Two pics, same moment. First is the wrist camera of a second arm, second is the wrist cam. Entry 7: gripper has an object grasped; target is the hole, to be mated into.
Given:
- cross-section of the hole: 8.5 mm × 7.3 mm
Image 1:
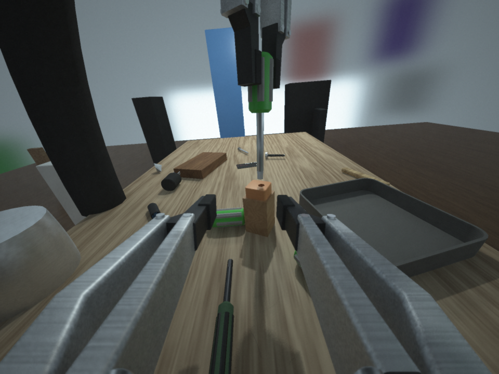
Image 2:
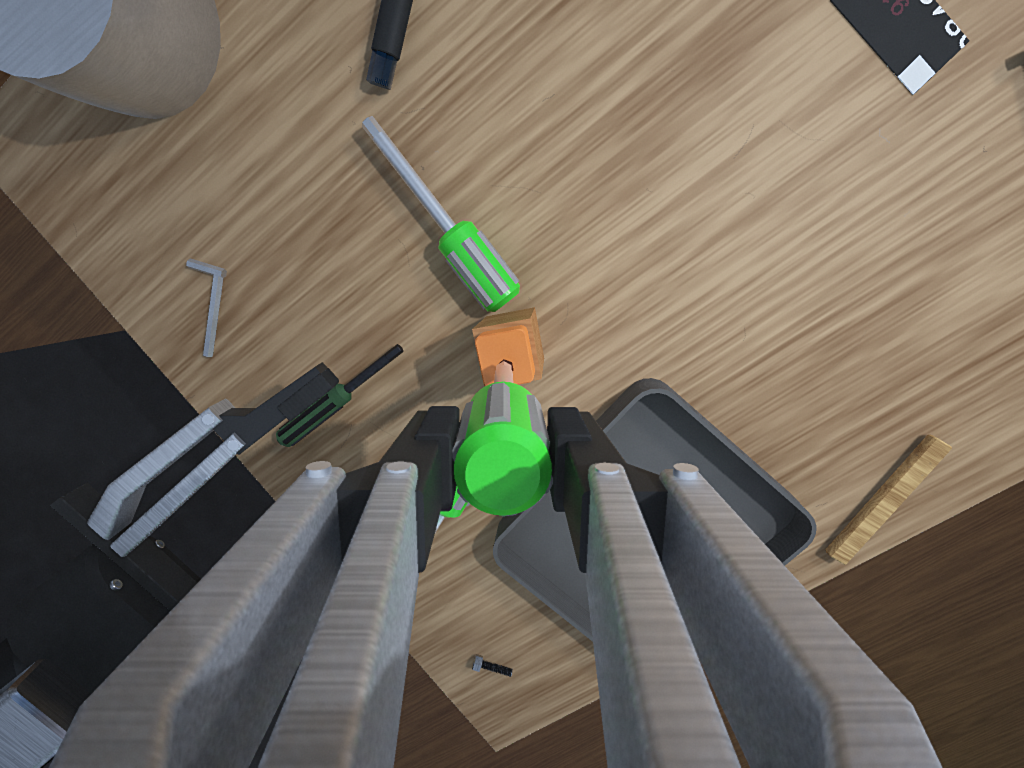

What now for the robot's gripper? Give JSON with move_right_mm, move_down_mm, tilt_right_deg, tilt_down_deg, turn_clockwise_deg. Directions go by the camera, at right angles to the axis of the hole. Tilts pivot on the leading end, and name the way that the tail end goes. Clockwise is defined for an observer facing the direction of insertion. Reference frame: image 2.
{"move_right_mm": -0.1, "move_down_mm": 1.1, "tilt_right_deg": -6, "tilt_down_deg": 1, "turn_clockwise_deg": -12}
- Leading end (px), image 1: (260, 178)
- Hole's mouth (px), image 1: (261, 185)
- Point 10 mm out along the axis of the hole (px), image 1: (260, 177)
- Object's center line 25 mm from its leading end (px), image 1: (260, 157)
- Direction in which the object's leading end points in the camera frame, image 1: [0.03, 0.92, 0.38]
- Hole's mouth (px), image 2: (505, 367)
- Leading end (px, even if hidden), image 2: (503, 369)
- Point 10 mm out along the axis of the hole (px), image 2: (503, 372)
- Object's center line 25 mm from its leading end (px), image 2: (503, 381)
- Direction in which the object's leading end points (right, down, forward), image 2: [-0.01, -0.23, 0.97]
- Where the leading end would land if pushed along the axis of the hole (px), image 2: (505, 365)
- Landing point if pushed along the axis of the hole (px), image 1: (260, 185)
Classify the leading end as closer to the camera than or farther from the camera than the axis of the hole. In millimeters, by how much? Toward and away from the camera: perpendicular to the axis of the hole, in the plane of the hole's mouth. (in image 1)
0.7 mm farther
